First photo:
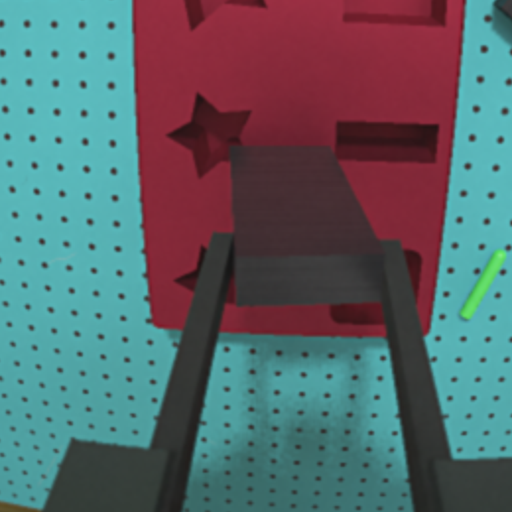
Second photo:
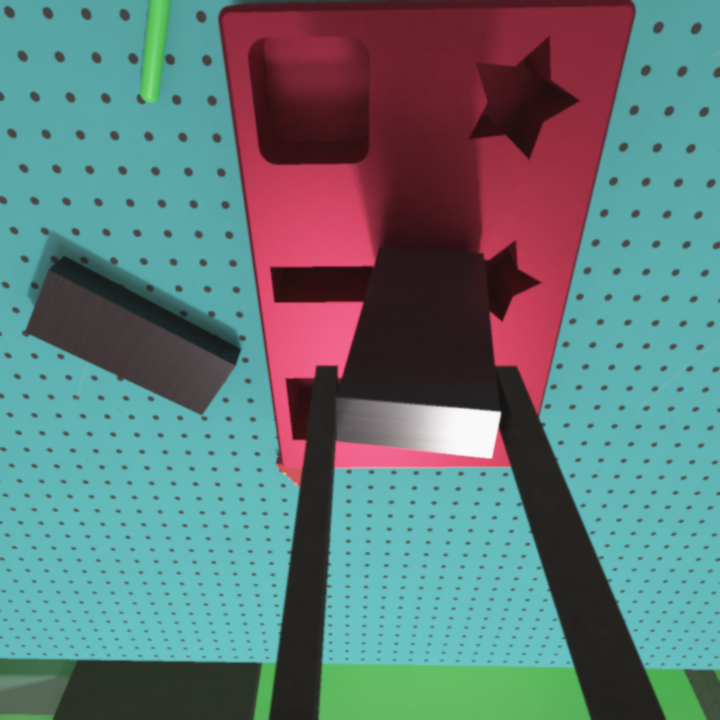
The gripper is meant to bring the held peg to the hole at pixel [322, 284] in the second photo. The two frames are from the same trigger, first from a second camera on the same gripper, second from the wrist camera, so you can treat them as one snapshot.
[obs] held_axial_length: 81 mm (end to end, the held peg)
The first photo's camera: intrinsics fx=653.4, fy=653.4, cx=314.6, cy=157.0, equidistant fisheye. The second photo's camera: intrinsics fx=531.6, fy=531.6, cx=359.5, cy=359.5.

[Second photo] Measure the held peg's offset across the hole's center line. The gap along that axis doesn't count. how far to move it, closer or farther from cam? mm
farther, 7 mm
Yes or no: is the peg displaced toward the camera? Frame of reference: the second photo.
Yes
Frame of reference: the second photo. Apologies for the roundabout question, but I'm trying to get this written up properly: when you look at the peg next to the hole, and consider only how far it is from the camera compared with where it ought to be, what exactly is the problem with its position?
It's too close to the camera
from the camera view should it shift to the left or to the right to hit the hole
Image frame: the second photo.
to the left
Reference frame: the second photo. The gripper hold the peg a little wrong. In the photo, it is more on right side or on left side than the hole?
Right side
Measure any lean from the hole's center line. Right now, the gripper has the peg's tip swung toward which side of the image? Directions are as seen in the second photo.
Right
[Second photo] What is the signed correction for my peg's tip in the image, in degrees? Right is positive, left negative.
-8°
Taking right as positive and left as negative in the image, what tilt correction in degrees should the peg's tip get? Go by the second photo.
-8°
